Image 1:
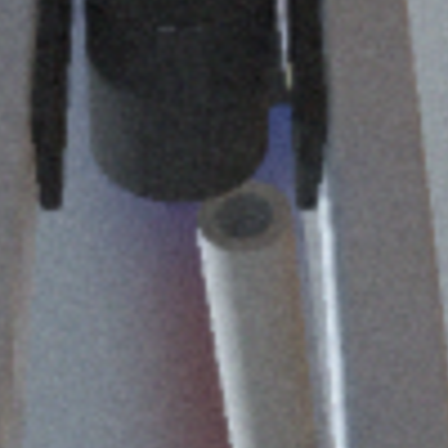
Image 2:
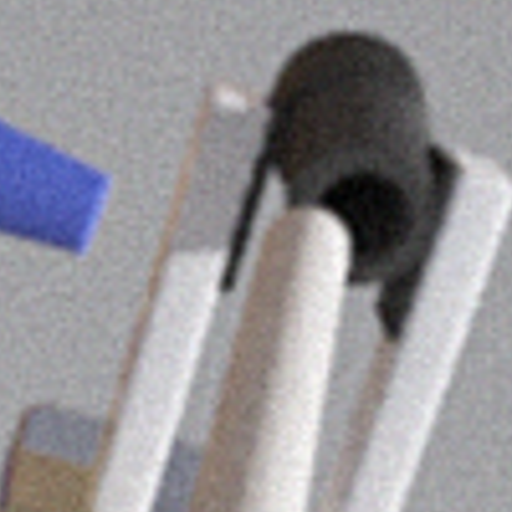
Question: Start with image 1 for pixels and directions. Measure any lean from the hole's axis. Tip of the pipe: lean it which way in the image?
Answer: Right
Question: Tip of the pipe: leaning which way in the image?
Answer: Left
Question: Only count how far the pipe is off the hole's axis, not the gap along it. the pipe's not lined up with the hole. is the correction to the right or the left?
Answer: to the left
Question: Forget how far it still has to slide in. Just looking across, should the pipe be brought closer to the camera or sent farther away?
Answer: farther away
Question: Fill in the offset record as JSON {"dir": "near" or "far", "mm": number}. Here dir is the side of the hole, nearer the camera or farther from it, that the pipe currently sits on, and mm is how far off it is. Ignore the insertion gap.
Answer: {"dir": "near", "mm": 1.5}
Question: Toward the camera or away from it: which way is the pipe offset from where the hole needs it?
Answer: Toward
